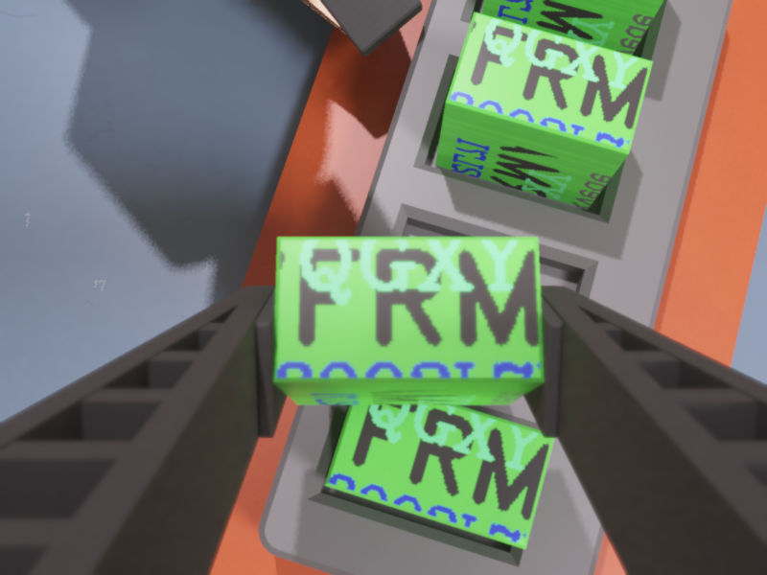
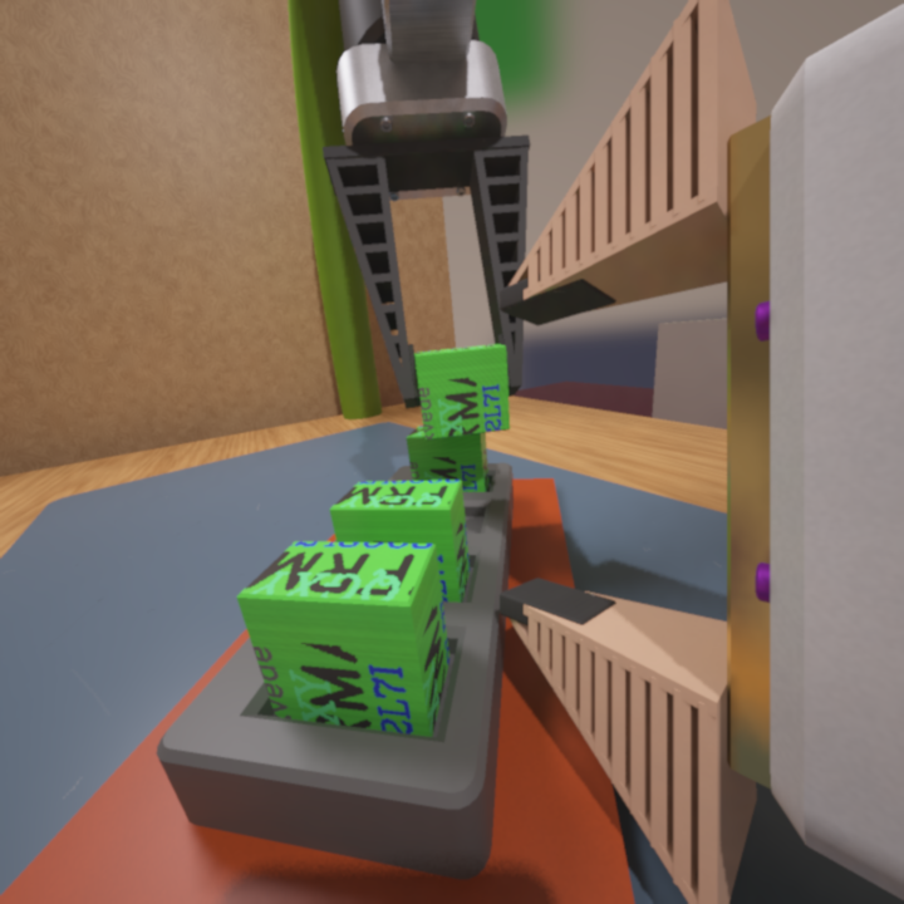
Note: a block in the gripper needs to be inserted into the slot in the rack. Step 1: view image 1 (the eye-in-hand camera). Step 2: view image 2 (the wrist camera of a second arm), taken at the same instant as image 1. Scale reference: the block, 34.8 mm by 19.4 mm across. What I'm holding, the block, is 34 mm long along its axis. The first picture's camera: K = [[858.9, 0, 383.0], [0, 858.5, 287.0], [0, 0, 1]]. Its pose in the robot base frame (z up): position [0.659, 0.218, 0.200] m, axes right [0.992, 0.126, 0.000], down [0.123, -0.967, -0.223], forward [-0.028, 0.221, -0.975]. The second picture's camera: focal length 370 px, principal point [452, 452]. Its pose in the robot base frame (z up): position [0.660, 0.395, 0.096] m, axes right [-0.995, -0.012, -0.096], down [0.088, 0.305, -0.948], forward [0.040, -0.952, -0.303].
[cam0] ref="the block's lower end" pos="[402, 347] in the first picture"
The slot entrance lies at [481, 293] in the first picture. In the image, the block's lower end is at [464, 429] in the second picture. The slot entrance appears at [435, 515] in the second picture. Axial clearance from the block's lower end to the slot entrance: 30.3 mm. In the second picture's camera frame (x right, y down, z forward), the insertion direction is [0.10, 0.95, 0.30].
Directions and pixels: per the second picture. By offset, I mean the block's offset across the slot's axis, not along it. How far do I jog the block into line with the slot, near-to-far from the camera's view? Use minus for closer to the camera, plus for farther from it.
-17.3 mm
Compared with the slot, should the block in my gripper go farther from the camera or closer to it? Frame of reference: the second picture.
It should go closer to the camera.
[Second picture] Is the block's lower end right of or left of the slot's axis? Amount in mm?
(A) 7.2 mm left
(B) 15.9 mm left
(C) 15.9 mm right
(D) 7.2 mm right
C
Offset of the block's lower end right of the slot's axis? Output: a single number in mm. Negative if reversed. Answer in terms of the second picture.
+15.9
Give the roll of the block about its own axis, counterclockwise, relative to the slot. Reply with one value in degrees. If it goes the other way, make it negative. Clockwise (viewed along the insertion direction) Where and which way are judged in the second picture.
+17
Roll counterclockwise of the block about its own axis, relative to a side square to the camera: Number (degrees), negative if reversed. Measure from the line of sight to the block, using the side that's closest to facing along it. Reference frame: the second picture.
+7
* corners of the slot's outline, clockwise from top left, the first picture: [407, 214], [587, 267], [558, 375], [374, 319]
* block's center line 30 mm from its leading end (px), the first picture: [407, 312]
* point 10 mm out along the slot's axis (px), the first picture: [487, 282]
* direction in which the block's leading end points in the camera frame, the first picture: [0.00, 0.22, 0.97]
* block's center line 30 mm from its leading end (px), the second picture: [458, 358]
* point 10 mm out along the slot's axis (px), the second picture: [433, 493]
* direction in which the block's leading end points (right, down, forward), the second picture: [0.10, 0.95, 0.30]
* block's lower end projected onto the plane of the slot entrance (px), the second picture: [470, 494]
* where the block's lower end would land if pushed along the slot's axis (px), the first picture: [399, 370]
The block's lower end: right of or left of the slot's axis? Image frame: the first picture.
left
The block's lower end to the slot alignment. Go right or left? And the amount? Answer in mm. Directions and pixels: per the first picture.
right, 17.1 mm
